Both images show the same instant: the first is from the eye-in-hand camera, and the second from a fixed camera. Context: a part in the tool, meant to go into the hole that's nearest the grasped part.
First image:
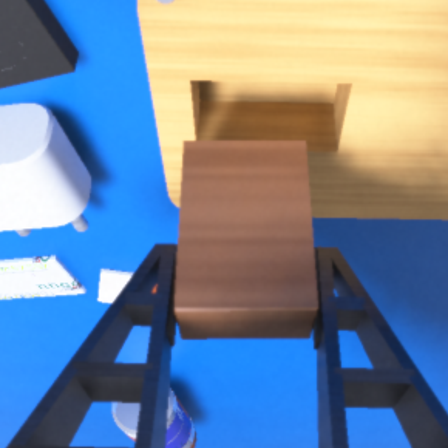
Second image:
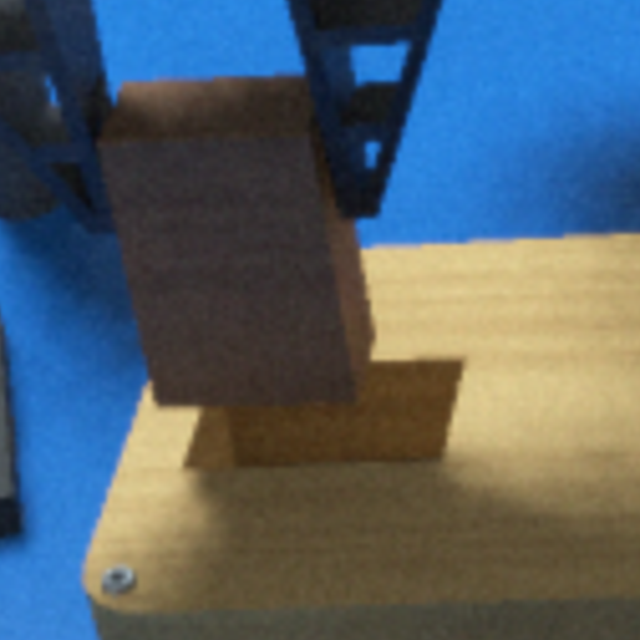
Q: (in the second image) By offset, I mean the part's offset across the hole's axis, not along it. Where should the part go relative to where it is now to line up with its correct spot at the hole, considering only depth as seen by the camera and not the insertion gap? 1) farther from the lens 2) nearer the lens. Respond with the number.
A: 1
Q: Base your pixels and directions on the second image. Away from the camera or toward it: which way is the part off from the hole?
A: toward
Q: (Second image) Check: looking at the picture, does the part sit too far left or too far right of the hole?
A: Too far left
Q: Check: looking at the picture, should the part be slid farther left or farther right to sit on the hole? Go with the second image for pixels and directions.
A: Farther right
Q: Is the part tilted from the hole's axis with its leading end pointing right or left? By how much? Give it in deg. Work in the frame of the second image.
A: Left, 1°
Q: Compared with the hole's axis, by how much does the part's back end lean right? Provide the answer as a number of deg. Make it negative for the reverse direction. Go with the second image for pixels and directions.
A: 1
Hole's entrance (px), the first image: (268, 118)
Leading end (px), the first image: (244, 160)
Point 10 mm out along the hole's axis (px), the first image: (269, 153)
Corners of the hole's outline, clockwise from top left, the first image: (190, 80), (352, 83), (337, 152), (196, 149)
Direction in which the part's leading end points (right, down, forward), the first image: [-0.01, -0.87, 0.49]
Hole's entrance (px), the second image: (325, 413)
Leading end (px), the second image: (267, 375)
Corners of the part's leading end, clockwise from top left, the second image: (180, 347), (373, 341), (356, 404), (159, 409)
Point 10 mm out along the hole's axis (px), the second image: (311, 349)
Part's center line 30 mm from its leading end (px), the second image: (227, 174)
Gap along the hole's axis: 9.0 mm
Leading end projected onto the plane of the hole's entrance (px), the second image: (279, 432)
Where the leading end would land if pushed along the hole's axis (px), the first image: (245, 129)
